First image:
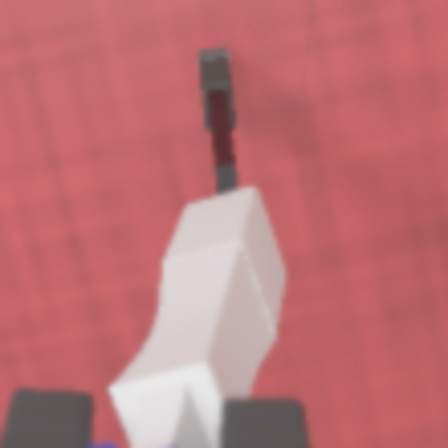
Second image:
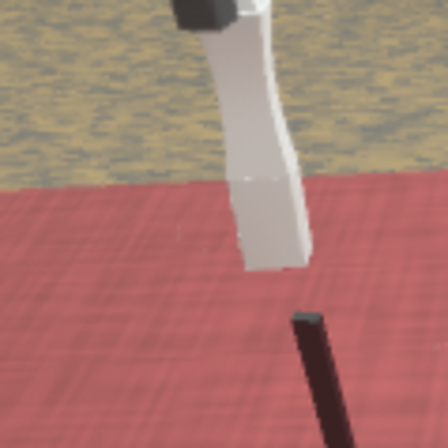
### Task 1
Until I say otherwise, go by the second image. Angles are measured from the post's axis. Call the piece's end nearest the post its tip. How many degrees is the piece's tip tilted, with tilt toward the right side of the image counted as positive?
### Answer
-4°
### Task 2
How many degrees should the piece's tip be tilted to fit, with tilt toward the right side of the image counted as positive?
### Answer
4°
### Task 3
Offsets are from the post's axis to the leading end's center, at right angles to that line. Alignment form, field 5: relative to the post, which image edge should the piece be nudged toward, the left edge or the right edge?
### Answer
Right edge
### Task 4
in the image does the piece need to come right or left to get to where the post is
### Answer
right
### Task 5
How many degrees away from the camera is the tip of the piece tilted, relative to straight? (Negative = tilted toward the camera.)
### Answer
-6°
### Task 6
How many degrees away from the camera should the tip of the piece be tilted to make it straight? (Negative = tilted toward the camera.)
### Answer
6°
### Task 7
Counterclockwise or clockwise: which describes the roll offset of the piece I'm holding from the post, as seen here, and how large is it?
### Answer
Counterclockwise, 13°.
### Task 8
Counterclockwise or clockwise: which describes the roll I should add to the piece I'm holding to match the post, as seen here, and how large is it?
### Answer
Clockwise, 13°.
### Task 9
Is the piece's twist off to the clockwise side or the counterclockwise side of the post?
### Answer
counterclockwise
